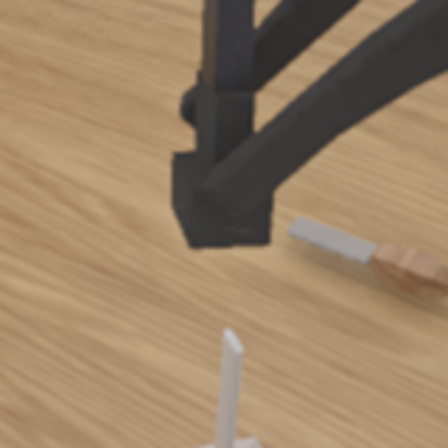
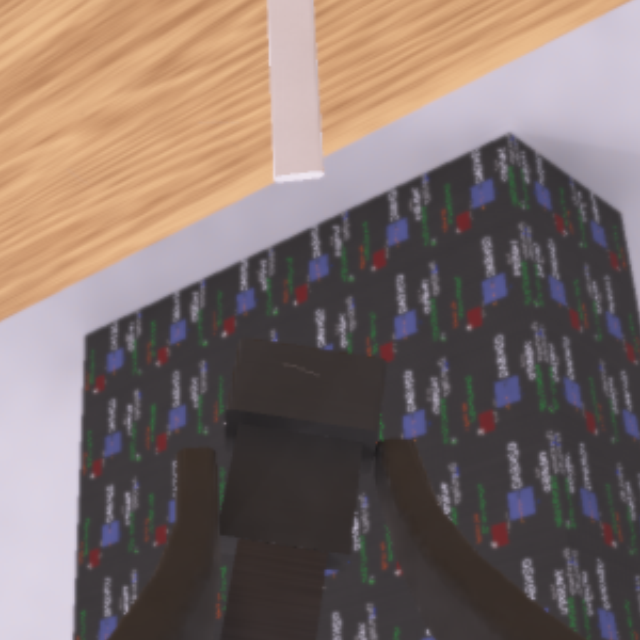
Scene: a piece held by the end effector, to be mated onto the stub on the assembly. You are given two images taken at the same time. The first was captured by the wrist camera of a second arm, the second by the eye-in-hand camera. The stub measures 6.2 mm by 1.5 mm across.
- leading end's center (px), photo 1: x=218, y=225
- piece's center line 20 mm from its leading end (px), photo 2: x=285, y=536
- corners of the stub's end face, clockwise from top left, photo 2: x=273, y=176, x=322, y=170, x=324, y=177, x=275, y=182
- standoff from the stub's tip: 24.0 mm
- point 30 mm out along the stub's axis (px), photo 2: x=309, y=406
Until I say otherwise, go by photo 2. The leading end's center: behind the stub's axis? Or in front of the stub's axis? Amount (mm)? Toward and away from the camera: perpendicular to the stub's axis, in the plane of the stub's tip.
4.0 mm behind
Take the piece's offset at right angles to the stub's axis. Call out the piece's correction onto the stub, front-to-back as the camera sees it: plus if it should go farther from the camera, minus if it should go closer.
-4.0 mm
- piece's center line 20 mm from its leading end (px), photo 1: x=224, y=96
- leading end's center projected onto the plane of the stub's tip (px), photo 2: x=302, y=193
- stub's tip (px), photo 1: x=233, y=341
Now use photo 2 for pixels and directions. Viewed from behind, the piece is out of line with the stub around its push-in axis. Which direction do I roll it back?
Counterclockwise
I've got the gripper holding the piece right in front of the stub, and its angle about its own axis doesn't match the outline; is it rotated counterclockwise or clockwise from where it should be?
It's rotated 11.2° clockwise from where it should be.
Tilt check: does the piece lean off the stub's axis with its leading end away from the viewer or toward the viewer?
away
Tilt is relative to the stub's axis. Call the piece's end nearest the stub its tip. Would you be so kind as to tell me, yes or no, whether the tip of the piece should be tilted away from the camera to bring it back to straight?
No
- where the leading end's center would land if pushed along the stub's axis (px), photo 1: x=211, y=345
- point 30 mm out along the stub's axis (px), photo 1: x=246, y=187
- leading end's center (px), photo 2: x=310, y=370
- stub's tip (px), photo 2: x=298, y=176
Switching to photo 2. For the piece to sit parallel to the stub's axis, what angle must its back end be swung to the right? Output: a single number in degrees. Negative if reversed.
+10.5
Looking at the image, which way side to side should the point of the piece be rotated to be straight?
Left
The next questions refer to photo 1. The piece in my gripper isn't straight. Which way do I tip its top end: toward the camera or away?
Toward the camera.
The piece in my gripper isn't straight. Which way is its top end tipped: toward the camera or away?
Away from the camera.
